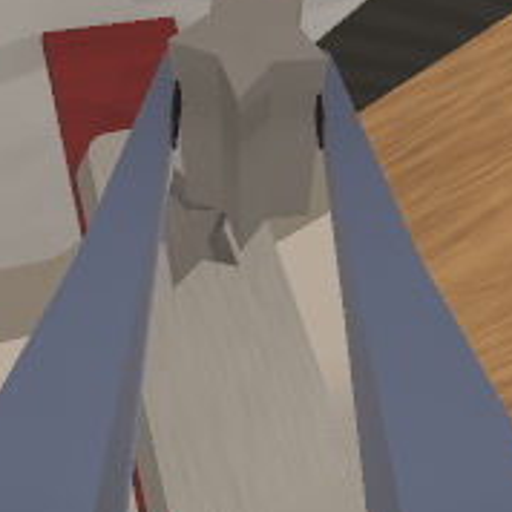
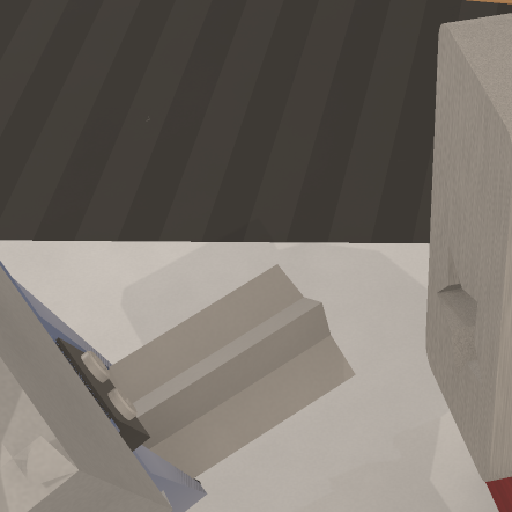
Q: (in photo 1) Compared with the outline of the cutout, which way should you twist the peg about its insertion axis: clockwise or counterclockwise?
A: Twist it clockwise.

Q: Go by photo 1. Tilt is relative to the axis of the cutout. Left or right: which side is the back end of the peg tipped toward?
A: Left

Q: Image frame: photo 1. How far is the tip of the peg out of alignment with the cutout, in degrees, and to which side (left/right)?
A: 21 degrees, right

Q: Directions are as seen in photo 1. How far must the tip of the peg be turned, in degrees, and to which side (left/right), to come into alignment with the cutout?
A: 21 degrees, left

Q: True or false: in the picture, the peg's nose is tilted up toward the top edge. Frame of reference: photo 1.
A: False

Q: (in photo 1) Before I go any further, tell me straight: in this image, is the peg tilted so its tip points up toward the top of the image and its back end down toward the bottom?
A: No

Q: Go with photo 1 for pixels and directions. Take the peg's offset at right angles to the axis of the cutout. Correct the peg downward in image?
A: No

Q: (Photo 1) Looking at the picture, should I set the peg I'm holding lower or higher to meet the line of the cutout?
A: higher

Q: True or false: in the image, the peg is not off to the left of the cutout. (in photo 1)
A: True

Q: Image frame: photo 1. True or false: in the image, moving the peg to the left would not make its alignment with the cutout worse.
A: True

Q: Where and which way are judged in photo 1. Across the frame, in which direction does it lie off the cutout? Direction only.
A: right
